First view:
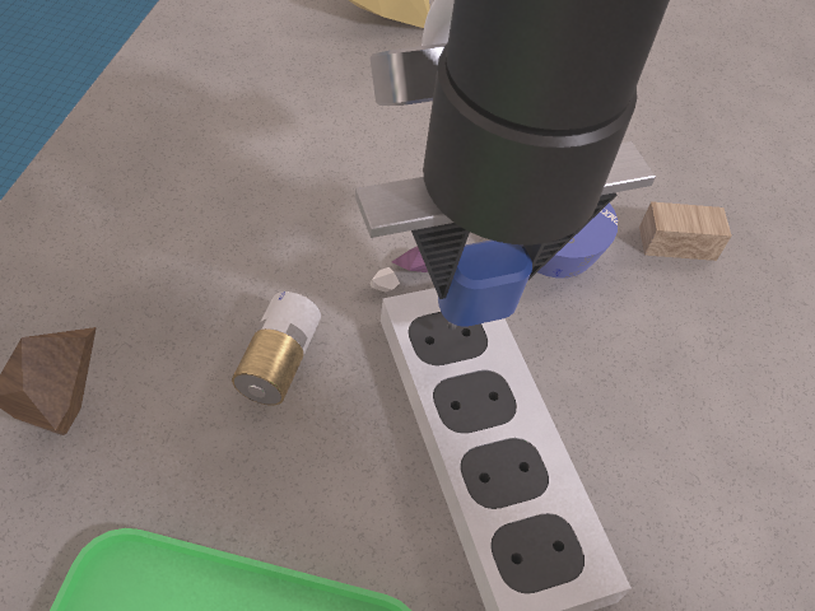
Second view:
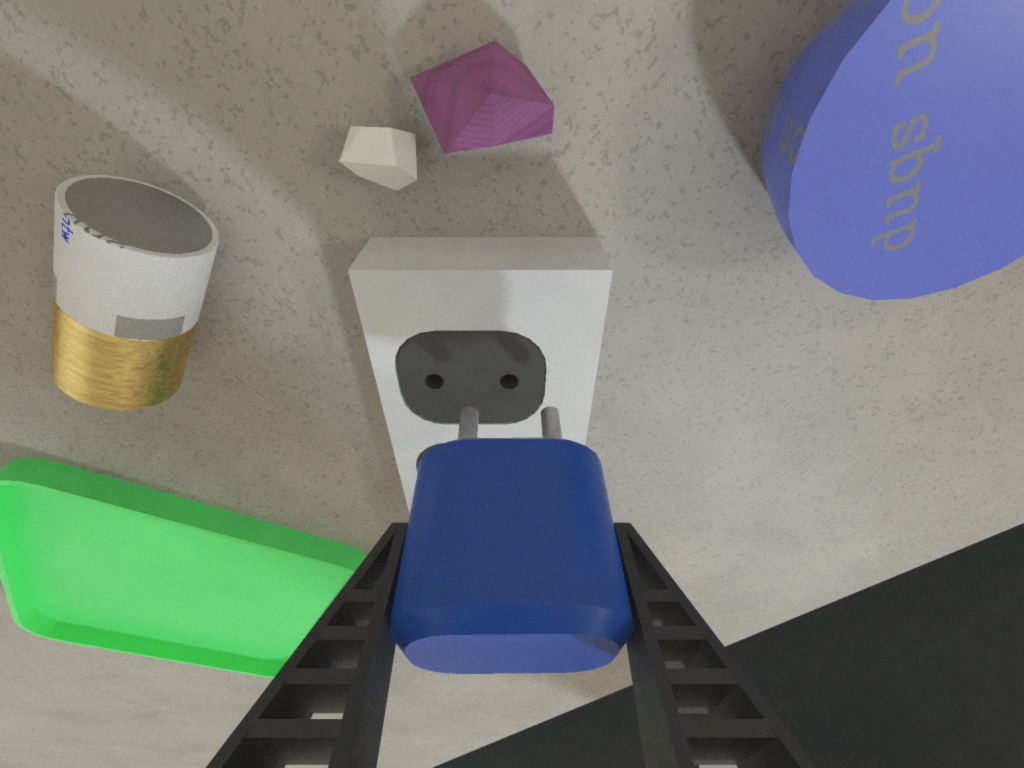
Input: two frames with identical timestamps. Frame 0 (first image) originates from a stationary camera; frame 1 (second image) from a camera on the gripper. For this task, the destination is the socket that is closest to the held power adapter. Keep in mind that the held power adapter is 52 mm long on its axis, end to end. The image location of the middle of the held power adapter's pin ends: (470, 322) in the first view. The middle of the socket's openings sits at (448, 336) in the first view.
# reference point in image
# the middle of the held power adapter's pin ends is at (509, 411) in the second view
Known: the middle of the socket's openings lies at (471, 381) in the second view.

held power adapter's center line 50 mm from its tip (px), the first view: (490, 261)
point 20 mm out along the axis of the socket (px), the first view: (453, 312)
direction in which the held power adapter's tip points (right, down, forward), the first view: [-0.11, 0.55, 0.83]
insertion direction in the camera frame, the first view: [-0.09, 0.59, 0.80]
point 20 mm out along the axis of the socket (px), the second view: (465, 438)
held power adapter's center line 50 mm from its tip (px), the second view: (511, 644)
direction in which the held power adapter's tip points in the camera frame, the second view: [-0.01, -0.68, 0.74]
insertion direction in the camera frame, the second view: [0.00, -0.64, 0.77]
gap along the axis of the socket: 9.8 mm
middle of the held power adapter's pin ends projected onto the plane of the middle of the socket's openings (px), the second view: (509, 385)
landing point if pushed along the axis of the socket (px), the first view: (467, 334)
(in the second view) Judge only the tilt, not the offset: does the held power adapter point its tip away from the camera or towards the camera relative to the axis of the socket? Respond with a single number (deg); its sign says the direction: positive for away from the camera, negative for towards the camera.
-3
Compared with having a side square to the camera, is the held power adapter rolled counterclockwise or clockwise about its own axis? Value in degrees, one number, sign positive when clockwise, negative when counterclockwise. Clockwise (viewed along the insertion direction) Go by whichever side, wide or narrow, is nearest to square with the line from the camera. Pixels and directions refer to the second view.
0
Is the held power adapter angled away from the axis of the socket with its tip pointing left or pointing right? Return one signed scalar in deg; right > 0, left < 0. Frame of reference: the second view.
-1
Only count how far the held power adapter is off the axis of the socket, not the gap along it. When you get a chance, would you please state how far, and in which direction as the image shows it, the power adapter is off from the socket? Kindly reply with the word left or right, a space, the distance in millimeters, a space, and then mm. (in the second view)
right 9.7 mm
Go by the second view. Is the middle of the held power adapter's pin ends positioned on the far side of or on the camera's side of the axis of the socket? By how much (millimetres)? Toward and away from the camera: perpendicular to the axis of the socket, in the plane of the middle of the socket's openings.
far side, 0.6 mm
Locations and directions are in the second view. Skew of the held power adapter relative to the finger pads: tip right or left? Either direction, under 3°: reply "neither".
neither
